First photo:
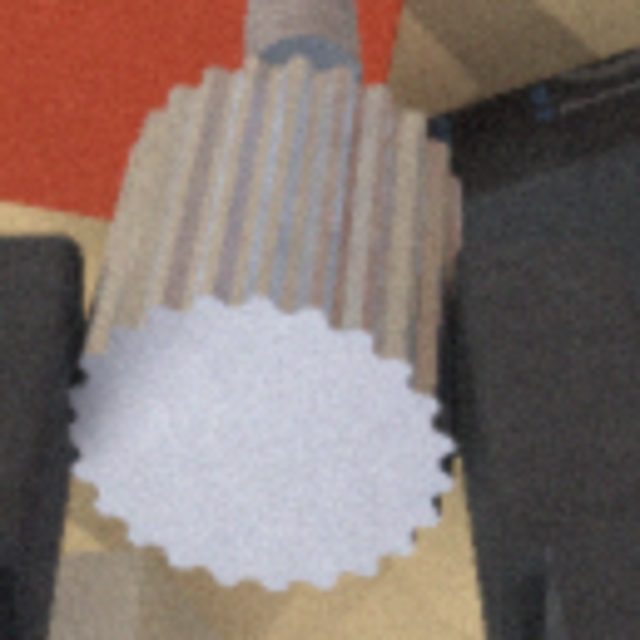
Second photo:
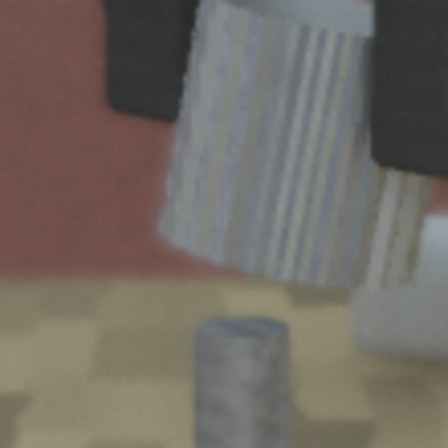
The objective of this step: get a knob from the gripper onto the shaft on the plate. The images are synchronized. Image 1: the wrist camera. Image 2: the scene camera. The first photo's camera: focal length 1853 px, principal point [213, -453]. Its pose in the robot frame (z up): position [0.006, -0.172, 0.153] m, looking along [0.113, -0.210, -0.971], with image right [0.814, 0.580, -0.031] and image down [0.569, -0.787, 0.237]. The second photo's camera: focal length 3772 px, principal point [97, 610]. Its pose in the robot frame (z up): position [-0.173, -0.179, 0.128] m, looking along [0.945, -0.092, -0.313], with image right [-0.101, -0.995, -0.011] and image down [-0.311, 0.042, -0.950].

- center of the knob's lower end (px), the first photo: [293, 192]
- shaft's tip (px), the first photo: [304, 88]
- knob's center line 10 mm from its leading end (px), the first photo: [267, 367]
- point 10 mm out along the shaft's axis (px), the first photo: [308, 215]
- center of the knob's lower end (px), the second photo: [286, 254]
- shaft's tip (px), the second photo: [242, 326]
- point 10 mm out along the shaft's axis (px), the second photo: [242, 152]
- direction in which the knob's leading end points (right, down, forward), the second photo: [-0.17, 0.94, 0.30]
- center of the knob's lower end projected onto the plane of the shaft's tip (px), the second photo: [286, 319]
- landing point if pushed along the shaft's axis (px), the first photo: [292, 145]
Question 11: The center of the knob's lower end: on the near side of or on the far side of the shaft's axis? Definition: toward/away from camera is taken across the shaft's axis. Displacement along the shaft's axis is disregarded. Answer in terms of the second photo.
far side
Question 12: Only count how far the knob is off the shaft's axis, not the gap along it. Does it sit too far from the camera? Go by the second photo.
Yes.
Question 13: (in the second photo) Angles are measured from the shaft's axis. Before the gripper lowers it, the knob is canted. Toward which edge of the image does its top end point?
Right
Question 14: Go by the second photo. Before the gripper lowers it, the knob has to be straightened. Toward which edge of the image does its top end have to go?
Left
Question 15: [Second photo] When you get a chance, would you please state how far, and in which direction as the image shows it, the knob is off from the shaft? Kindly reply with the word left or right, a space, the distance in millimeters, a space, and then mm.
right 2.5 mm
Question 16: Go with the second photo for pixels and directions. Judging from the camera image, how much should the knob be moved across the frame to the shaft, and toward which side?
2.5 mm toward the left
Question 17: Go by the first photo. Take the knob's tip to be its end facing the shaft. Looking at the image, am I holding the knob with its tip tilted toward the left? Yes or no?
No
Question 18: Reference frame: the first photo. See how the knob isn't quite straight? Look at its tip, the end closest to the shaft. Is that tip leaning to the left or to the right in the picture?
Right
